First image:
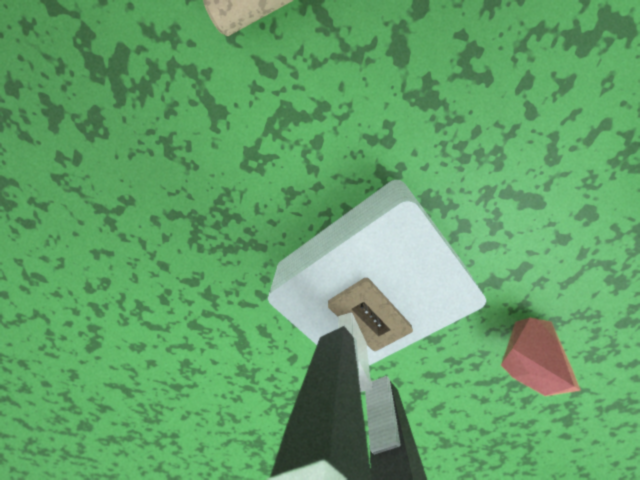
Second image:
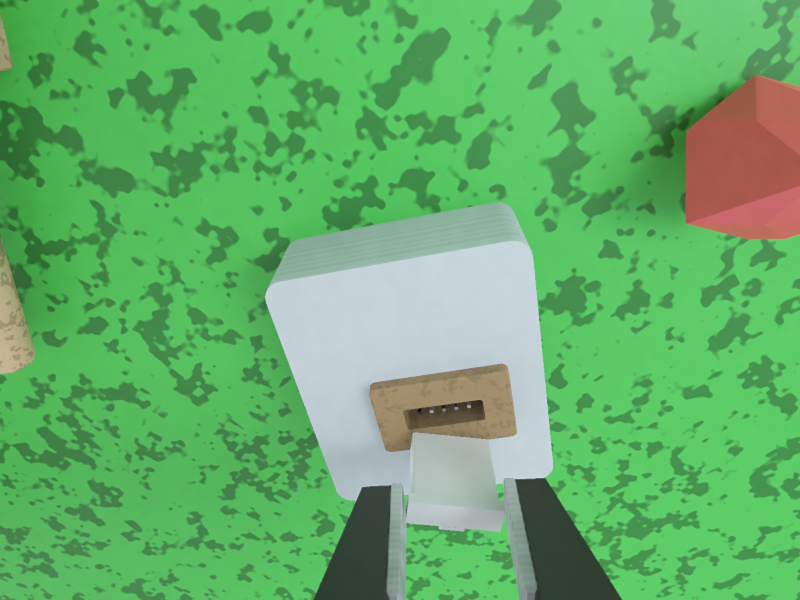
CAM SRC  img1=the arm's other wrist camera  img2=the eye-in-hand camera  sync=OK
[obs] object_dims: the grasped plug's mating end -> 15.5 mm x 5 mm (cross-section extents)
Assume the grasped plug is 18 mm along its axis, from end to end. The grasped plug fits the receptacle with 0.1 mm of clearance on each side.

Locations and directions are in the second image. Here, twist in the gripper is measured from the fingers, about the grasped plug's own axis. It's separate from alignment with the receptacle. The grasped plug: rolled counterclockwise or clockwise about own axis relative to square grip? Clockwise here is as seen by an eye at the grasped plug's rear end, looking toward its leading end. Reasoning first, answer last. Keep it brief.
Across its leading end, its midline runs from [411, 440] to [487, 447]
Square in the fingers, that would run from [411, 445] to [487, 441]
So it's rolled about 12° clockwise
Final answer: Clockwise

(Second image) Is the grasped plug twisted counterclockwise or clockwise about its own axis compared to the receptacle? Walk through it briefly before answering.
Across its leading end, its midline runs from [411, 440] to [487, 447]
Matched to the receptacle, that would run from [412, 448] to [487, 438]
So it's rolled about 17° clockwise
Final answer: Clockwise

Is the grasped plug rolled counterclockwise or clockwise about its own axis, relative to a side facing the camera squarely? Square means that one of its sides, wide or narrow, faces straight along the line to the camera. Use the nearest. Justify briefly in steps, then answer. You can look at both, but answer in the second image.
Across its leading end, its midline runs from [411, 440] to [487, 447]
Square to the camera, that would run from [411, 445] to [487, 441]
So it's rolled about 12° clockwise
Final answer: Clockwise

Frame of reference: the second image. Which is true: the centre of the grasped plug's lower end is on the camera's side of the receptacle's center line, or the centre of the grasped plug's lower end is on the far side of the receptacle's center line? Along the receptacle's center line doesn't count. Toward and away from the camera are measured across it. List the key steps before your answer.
The second image: leading end at [449, 443], receptacle at [444, 415]
The first image: leading end at [352, 330], receptacle at [371, 319]
Let g be the gap along the axis, d the offset away from the second image's camera, and s the offset to the right in the second image
s ≈ 0.6 mm
In the second image it looks 5.8 mm out along the axis: 0.67 g + 0.75 d = 5.8
In the first image it looks -6.7 mm across the axis (right is positive): -0.91 d + 0.41 s = -6.7
Solving: g = 0.1 mm, d = 7.6 mm
Final answer: Far side
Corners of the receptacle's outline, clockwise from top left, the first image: [350, 309], [363, 301], [391, 330], [378, 336]
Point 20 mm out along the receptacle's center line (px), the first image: [377, 369]
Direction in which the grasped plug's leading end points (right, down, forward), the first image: [0.04, -0.49, 0.87]
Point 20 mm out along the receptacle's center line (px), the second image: [450, 497]
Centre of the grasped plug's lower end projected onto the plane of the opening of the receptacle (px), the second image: [449, 443]
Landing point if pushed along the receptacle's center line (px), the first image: [352, 329]
